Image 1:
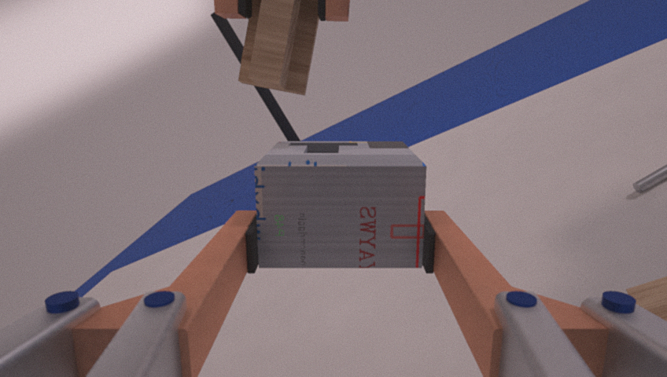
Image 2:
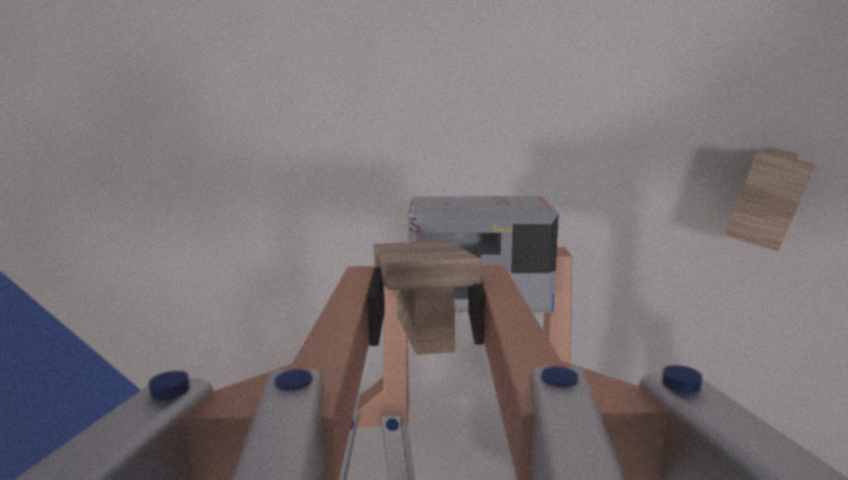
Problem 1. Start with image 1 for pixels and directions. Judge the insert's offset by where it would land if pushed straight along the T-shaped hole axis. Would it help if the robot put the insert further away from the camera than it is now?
No

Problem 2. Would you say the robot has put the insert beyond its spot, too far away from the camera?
Yes

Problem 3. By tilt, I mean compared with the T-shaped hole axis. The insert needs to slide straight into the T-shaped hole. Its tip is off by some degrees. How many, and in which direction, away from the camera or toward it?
7.5 degrees, toward the camera.

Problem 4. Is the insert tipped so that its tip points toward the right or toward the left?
Its tip points toward the left.

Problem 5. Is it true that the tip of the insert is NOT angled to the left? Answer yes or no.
no

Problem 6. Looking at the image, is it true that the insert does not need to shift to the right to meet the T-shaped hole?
No

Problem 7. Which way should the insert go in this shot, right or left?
It should go right.
